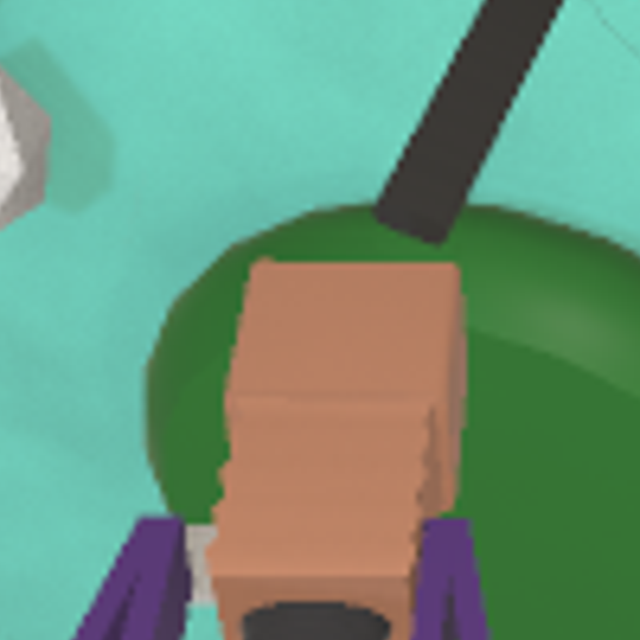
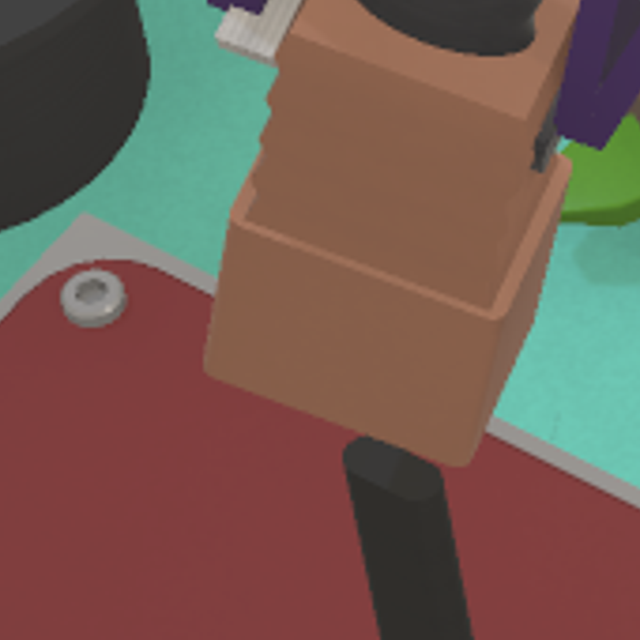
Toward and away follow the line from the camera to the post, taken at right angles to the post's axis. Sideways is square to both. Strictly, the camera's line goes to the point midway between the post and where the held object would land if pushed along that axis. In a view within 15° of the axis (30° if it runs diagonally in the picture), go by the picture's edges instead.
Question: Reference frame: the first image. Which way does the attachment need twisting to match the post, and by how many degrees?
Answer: Clockwise, 16°
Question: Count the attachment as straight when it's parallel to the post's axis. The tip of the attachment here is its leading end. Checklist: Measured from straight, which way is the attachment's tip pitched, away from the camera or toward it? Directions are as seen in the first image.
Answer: The tip is pitched 7° away from the camera.
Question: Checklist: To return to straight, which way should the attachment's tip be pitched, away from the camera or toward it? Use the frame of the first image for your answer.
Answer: The tip should be pitched 7° toward the camera.
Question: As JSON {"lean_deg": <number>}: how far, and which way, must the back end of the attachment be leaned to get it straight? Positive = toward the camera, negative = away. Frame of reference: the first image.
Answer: {"lean_deg": -7}
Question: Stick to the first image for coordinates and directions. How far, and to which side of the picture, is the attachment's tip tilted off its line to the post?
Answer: 12° to the left
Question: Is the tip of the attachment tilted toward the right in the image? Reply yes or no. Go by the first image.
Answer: no
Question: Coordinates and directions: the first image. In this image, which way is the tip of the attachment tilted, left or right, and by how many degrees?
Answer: Left, 12 degrees
